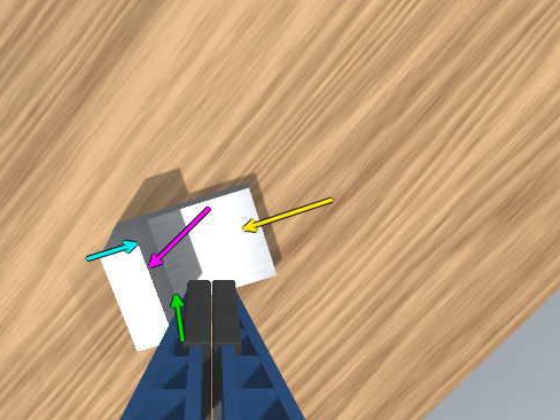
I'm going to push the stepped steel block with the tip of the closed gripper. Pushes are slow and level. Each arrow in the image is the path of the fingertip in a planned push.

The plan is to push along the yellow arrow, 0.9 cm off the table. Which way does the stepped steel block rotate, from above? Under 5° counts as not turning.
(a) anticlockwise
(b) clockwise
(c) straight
c
